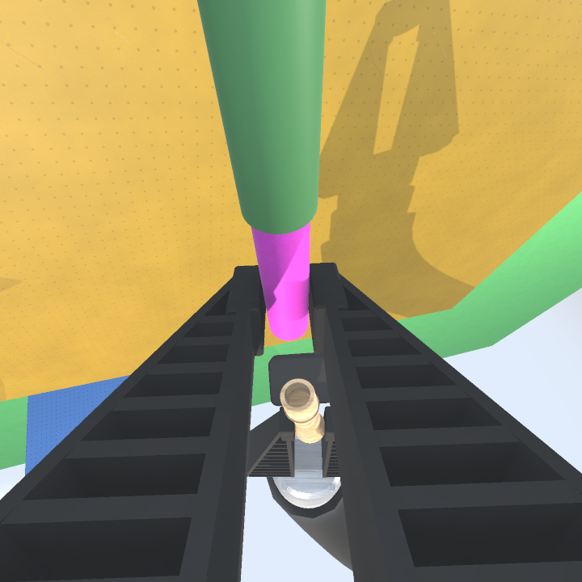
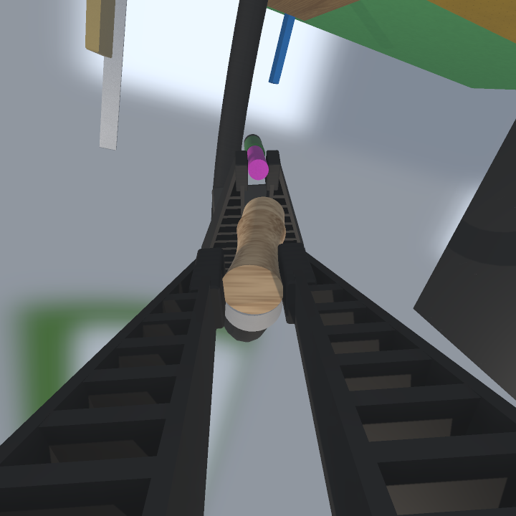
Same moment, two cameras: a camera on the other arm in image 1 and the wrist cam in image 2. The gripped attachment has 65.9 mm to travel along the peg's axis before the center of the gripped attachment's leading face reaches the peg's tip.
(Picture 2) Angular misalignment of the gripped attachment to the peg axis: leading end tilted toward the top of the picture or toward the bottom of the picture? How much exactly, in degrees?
up, 6.8 degrees
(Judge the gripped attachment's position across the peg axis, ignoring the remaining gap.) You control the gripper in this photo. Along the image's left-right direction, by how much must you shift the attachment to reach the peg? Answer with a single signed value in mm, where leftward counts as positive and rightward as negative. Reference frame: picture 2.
-1 mm
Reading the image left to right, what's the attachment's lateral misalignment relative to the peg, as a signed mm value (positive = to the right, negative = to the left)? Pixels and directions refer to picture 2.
-1 mm
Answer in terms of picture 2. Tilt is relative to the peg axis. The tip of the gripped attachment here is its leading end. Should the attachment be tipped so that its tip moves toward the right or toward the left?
Its tip should move toward the left.
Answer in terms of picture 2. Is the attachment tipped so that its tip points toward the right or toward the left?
Its tip points toward the right.
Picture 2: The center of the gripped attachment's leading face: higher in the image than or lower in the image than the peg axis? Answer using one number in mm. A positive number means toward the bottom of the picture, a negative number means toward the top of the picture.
2
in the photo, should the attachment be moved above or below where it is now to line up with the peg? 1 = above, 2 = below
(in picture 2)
1
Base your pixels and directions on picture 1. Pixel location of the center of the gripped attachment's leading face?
(297, 394)
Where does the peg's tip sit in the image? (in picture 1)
(288, 322)
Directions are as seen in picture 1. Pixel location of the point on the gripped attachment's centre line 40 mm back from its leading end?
(309, 424)
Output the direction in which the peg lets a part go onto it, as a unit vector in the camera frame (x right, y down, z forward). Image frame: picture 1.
[-0.04, -0.51, -0.86]
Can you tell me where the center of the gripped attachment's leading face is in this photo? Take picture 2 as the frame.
(263, 215)
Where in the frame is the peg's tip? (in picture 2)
(258, 169)
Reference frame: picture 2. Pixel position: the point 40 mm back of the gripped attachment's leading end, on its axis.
(253, 283)
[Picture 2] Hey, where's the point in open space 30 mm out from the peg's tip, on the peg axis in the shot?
(261, 184)
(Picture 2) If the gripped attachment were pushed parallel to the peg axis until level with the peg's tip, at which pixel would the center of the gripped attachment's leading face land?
(256, 173)
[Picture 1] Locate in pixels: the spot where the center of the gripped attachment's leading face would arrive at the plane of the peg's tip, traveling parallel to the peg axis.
(293, 329)
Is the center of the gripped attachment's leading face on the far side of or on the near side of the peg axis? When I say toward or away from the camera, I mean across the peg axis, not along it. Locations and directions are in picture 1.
near side
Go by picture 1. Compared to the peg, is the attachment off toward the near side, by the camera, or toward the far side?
Toward the near side, 2 mm.
